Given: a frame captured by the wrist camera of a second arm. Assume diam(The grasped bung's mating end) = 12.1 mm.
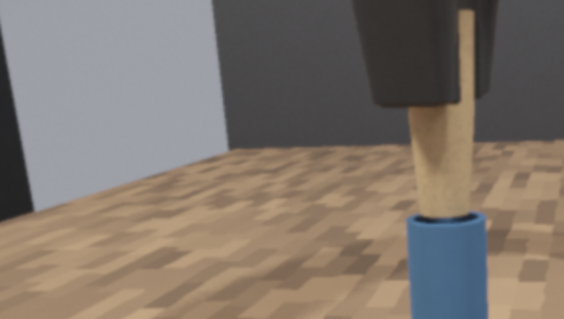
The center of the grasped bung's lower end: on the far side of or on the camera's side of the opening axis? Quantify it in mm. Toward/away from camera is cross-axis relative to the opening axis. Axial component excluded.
0.0 mm
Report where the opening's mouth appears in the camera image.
(446, 217)
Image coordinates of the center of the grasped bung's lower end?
(445, 212)
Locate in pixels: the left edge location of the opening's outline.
(413, 219)
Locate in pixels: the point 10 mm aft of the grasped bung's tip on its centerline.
(443, 160)
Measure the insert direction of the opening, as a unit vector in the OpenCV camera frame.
[0.05, 0.95, 0.29]
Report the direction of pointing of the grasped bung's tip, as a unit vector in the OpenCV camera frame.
[0.05, 0.95, 0.29]
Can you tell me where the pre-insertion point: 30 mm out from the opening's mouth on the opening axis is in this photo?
(440, 56)
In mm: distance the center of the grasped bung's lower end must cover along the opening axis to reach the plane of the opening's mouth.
1.1 mm
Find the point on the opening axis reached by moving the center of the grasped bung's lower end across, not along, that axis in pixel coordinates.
(445, 212)
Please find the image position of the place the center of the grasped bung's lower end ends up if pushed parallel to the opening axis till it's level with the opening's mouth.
(445, 217)
